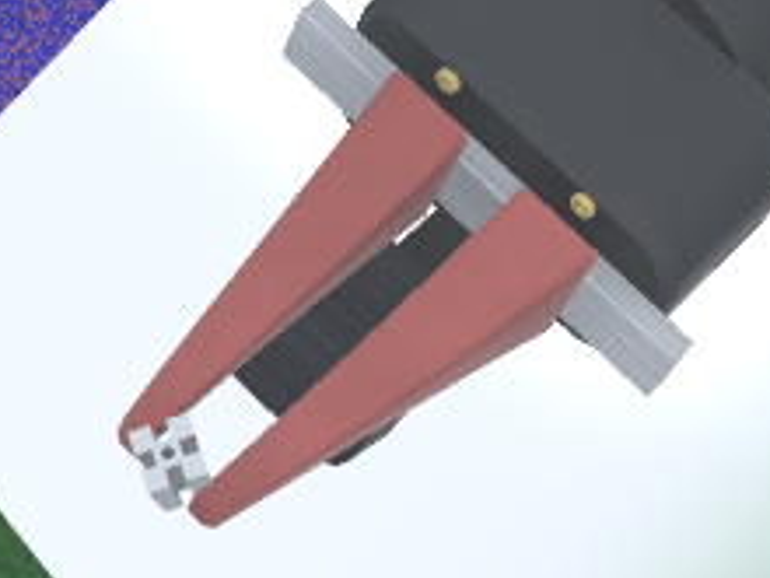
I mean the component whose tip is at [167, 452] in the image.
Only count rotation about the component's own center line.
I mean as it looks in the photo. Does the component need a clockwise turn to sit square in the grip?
no

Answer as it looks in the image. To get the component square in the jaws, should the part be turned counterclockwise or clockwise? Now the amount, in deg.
counterclockwise, 26 degrees
